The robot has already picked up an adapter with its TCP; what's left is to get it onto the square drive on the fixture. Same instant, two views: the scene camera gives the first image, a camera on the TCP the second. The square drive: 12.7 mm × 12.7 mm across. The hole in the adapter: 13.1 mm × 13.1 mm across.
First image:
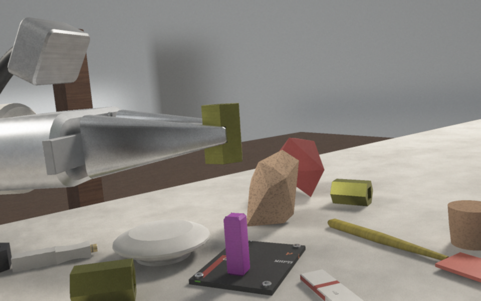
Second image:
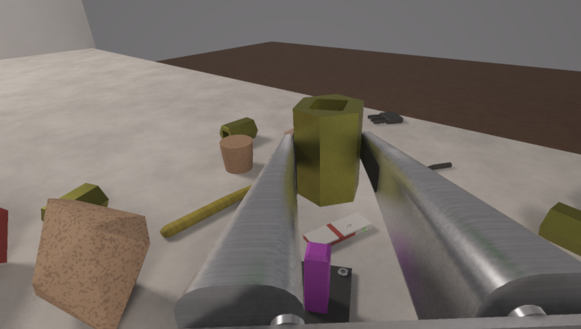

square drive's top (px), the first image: x=234, y=214
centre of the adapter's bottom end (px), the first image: x=224, y=161
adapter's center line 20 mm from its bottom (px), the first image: x=222, y=131
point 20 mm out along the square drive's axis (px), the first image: x=232, y=186
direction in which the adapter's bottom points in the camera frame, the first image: [0.06, 0.99, 0.13]
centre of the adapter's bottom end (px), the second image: x=328, y=188
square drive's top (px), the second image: x=318, y=248
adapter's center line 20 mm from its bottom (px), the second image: x=328, y=147
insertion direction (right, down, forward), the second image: [0.03, 0.88, 0.48]
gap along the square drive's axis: 38.8 mm
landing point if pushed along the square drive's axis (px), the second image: x=325, y=253
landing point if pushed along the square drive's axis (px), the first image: x=228, y=216
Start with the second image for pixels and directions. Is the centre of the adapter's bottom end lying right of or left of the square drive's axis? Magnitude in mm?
3.8 mm right
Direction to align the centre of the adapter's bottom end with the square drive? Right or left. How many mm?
3.8 mm left
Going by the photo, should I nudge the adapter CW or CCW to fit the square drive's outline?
Nudge it 6.7° CCW.
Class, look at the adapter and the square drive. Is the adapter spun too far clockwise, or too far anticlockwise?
clockwise
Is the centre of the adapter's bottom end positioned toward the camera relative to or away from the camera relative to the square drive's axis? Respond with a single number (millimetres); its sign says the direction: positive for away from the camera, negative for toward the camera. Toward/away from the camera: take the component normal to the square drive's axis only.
-3.2
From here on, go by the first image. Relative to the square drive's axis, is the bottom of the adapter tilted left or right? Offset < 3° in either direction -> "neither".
neither
